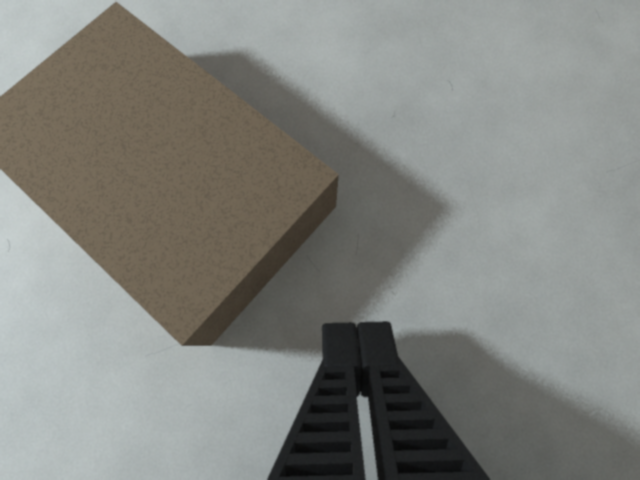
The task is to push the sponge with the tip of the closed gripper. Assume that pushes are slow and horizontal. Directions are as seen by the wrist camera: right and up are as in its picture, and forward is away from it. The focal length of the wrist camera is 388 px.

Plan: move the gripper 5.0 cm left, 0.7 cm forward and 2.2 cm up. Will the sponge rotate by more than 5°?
Yes.
